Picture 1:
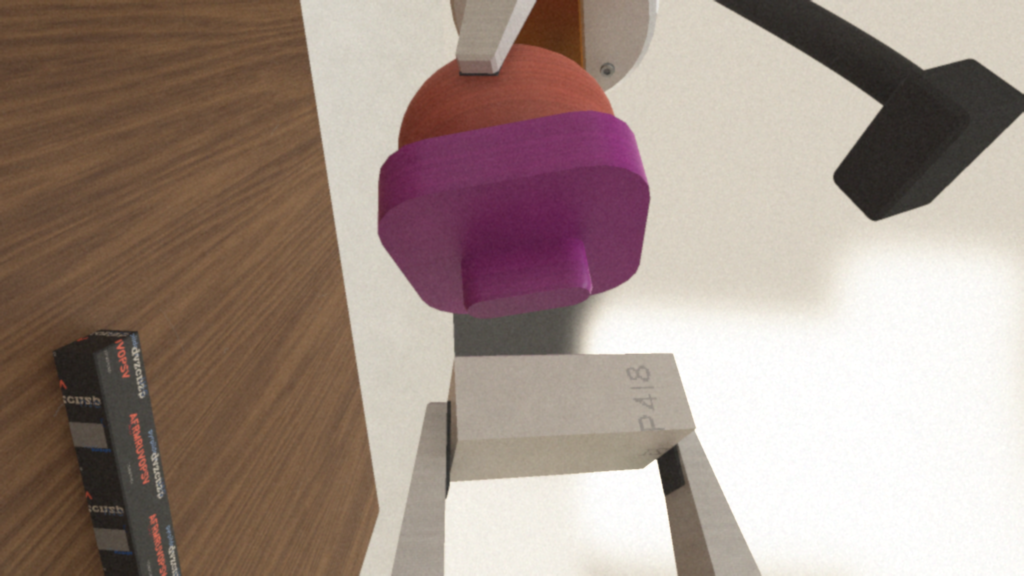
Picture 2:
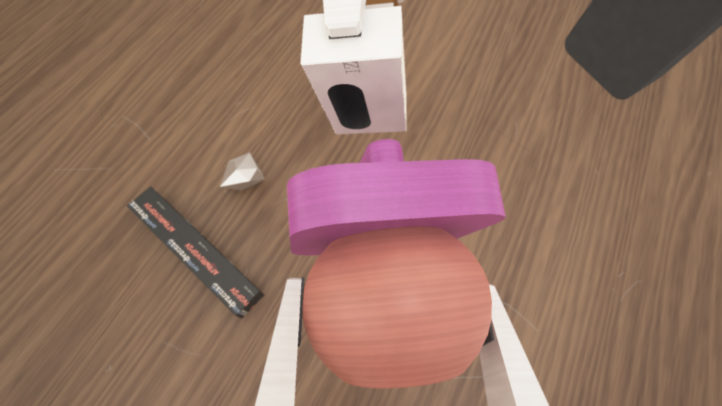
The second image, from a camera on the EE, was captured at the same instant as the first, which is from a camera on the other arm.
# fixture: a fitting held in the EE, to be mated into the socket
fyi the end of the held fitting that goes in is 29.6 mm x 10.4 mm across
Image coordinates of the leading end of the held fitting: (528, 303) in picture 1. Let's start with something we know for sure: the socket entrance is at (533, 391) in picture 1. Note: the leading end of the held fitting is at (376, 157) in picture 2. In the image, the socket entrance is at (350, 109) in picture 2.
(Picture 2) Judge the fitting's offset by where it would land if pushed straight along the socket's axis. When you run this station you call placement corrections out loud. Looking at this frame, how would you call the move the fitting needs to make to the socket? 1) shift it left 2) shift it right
1
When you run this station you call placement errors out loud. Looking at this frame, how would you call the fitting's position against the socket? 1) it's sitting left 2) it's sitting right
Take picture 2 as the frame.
2
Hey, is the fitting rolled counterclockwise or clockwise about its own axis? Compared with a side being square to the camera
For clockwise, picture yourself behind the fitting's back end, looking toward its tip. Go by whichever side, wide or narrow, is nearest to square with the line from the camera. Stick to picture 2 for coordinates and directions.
clockwise
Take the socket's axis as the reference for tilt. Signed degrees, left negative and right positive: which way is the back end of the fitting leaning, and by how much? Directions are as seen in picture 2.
+7.0°
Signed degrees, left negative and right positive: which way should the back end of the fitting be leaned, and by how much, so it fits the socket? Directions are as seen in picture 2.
-7.0°
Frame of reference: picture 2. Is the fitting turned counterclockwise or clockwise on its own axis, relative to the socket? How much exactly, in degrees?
clockwise, 18.4 deg
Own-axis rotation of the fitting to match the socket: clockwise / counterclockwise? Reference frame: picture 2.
counterclockwise
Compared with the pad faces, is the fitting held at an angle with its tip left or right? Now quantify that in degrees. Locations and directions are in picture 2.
left, 7.1 deg
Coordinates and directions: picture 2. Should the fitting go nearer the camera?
No
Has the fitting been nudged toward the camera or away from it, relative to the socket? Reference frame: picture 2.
Toward it
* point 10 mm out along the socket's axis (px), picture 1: (527, 351)
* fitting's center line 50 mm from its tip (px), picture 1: (506, 137)
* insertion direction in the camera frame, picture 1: [0.10, 0.83, -0.56]
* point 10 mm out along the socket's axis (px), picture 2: (350, 136)
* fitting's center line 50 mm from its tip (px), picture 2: (396, 319)
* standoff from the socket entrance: 17.5 mm
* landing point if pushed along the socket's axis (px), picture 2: (377, 108)
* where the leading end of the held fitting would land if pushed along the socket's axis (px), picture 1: (538, 374)
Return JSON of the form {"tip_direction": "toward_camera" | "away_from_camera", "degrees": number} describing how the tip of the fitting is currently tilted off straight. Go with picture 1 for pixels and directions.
{"tip_direction": "away_from_camera", "degrees": 7.0}
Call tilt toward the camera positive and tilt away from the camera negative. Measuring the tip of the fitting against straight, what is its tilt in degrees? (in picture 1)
-7.0°
